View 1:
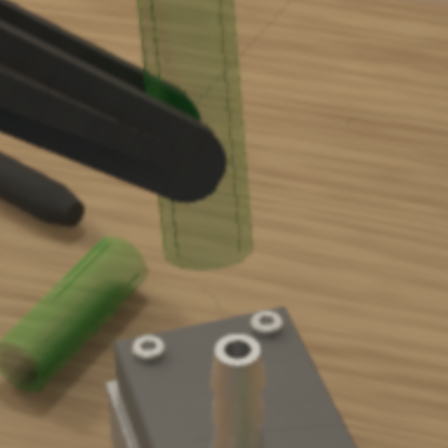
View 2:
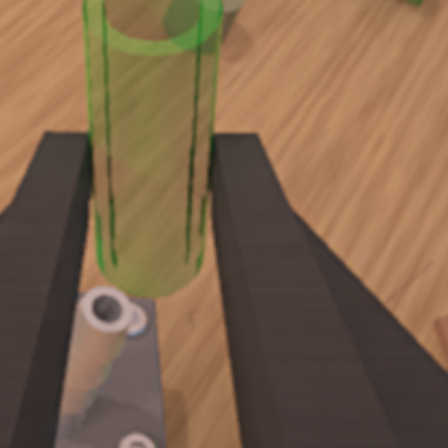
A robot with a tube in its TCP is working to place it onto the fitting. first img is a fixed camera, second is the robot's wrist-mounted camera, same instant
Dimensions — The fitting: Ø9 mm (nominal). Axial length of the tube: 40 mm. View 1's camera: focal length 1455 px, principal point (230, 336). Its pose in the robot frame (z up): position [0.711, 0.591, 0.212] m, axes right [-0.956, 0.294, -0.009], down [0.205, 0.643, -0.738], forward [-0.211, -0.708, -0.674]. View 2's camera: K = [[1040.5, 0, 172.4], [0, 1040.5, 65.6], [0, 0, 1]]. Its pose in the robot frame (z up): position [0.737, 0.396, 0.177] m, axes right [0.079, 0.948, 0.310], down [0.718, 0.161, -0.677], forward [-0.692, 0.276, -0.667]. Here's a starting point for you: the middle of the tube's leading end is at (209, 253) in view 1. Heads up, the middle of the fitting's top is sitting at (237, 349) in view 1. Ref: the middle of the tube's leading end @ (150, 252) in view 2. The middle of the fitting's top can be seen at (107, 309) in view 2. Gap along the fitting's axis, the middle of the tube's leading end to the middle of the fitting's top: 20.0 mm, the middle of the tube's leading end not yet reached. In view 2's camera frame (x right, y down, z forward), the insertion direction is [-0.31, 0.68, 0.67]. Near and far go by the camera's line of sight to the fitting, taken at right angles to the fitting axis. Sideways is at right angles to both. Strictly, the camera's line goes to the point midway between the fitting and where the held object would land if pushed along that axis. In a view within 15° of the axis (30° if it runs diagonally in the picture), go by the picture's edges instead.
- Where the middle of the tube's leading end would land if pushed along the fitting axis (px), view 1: (211, 353)
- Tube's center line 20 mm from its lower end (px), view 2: (151, 143)
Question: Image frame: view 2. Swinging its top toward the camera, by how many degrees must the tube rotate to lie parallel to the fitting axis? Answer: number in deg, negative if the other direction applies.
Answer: -7
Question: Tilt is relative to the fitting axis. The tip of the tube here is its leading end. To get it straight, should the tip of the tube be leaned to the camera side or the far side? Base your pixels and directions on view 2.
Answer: Lean it 7° to the camera side.
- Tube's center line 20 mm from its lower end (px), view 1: (196, 122)
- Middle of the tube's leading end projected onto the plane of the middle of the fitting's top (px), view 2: (105, 336)
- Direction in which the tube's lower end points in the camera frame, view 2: [-0.02, 0.71, 0.71]
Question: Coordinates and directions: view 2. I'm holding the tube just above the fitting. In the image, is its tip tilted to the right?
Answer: Yes
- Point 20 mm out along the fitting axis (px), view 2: (150, 224)
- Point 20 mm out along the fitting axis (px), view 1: (236, 249)
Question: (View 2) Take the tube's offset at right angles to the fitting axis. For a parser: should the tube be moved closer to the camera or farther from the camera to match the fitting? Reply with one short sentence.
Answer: It should be moved farther from the camera.
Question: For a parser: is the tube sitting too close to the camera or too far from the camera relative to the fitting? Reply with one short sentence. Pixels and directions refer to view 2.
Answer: It is too close to the camera.
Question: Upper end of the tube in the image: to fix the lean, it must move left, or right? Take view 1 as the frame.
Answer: right
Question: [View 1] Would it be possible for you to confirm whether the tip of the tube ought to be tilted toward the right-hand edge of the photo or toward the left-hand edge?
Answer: It ought to be tilted toward the left-hand edge.
